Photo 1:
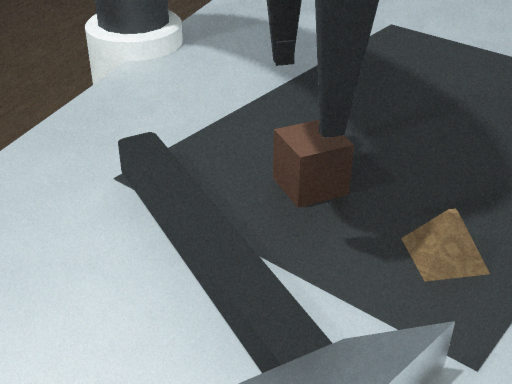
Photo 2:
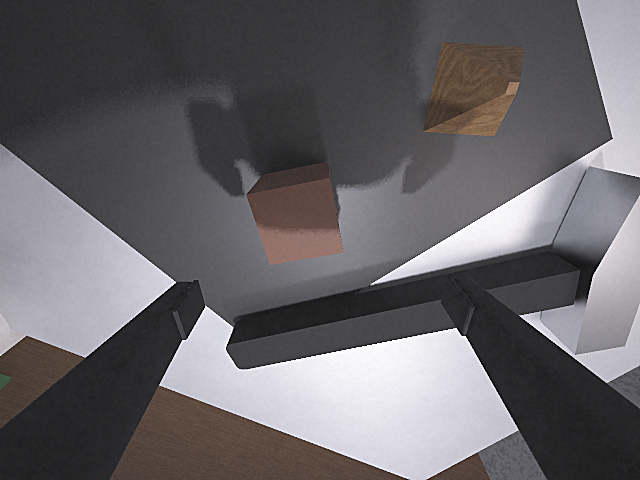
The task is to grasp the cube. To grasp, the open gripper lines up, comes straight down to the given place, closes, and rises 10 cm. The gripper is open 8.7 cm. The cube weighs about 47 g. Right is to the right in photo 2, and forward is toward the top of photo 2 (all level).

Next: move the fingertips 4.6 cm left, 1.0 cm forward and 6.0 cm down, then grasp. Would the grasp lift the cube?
No.
